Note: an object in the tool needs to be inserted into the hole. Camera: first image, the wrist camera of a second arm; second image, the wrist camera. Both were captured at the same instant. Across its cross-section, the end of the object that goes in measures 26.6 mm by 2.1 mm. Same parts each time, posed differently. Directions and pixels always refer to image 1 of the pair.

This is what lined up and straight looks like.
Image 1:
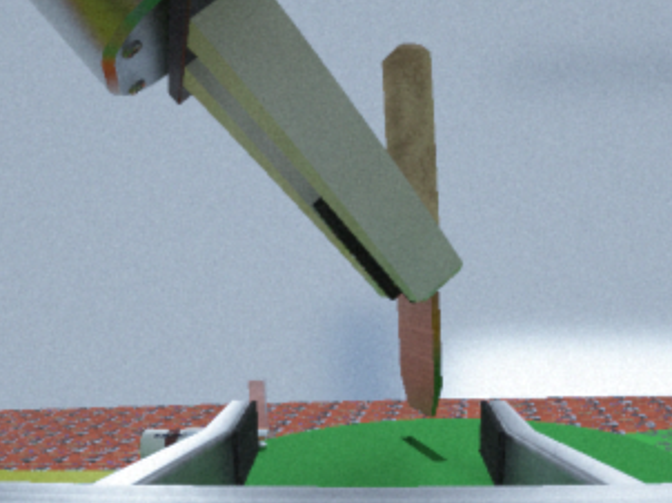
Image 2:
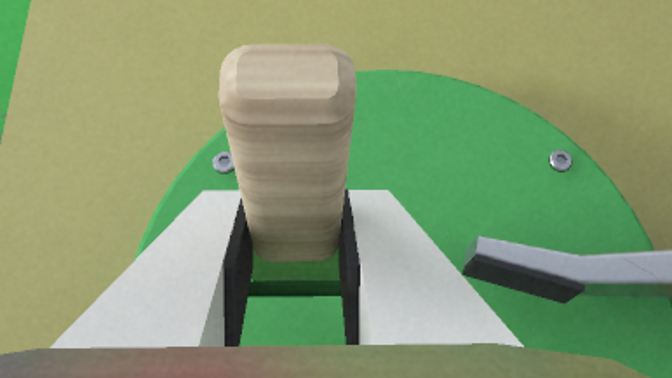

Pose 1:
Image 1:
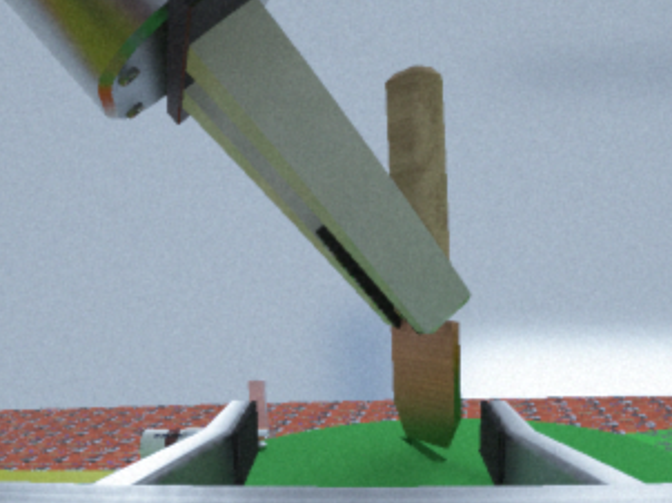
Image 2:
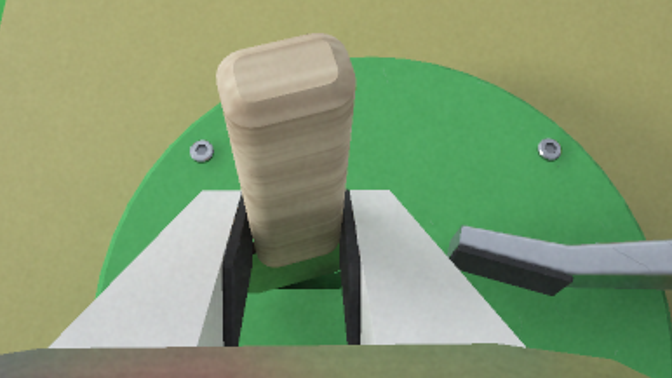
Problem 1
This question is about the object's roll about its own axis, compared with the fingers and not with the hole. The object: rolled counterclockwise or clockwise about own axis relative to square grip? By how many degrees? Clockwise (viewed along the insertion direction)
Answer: 15 deg counterclockwise

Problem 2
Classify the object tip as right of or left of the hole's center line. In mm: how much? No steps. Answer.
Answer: 1.1 mm right

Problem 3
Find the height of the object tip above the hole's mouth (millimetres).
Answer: 2.8

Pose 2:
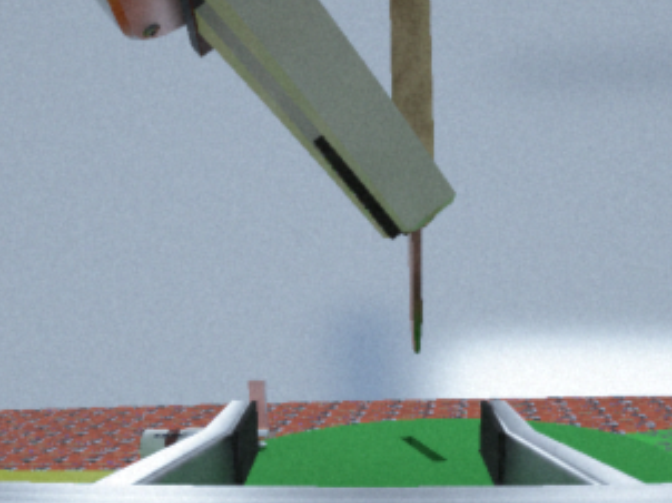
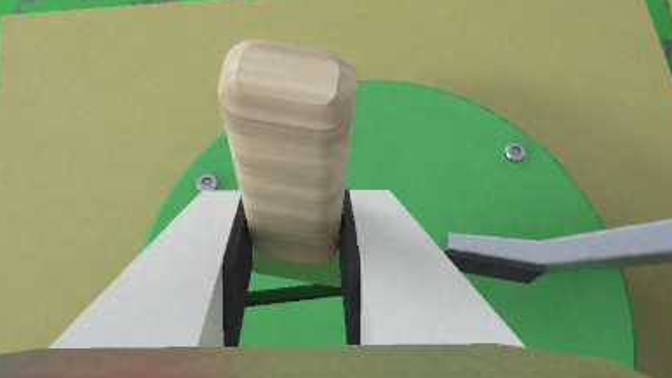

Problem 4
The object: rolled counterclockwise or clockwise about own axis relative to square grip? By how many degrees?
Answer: 10 deg clockwise

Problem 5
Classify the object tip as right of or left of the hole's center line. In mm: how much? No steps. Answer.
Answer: 0.8 mm left

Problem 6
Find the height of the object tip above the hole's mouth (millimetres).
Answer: 25.3

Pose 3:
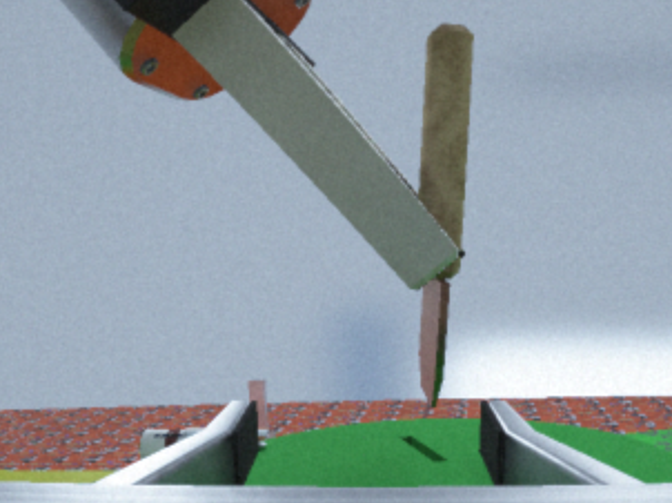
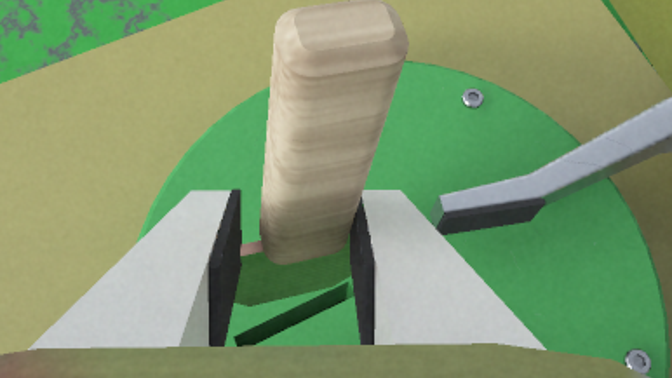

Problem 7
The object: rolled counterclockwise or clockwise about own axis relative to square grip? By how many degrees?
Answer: 14 deg counterclockwise

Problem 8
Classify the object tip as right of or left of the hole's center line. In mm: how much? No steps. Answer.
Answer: 1.9 mm right

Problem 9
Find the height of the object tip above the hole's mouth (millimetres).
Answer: 13.2

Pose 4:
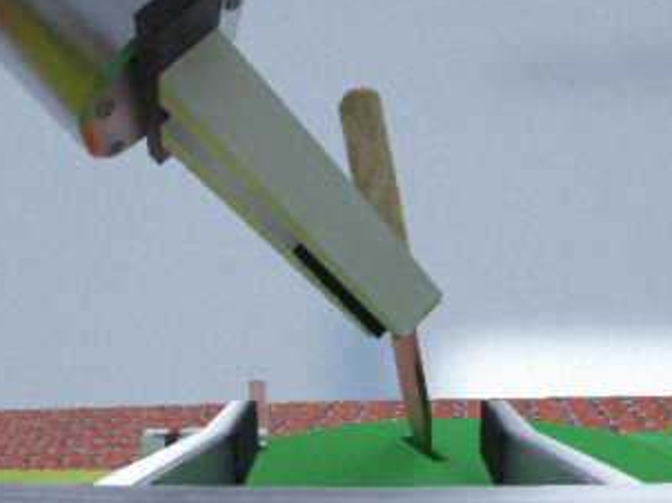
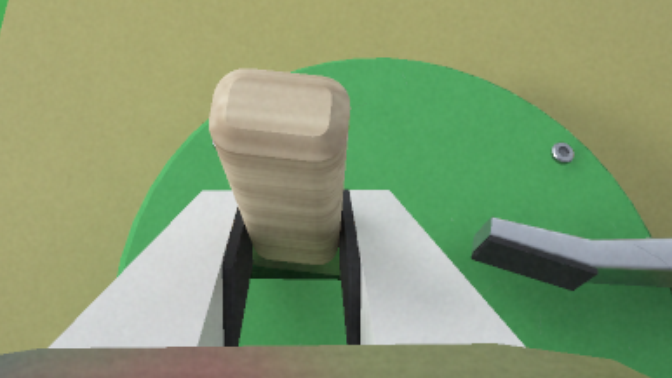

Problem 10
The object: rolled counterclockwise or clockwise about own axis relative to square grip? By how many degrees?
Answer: 7 deg clockwise

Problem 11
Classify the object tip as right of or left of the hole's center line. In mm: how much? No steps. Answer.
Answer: 0.1 mm right

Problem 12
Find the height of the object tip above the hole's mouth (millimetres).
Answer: 1.0
